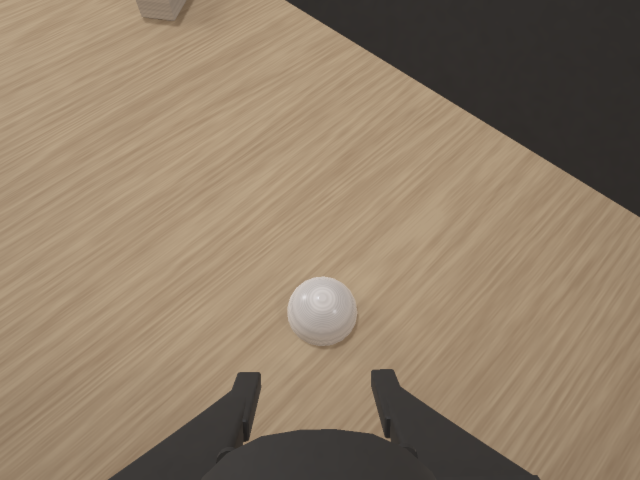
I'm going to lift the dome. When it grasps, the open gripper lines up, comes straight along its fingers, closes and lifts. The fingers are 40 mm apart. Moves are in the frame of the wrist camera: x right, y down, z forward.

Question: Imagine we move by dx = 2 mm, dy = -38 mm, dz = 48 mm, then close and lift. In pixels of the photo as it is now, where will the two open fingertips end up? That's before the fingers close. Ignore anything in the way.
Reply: (279, 267) and (363, 265)

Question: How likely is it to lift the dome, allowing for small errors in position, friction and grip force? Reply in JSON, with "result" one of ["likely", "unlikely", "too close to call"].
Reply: {"result": "unlikely"}
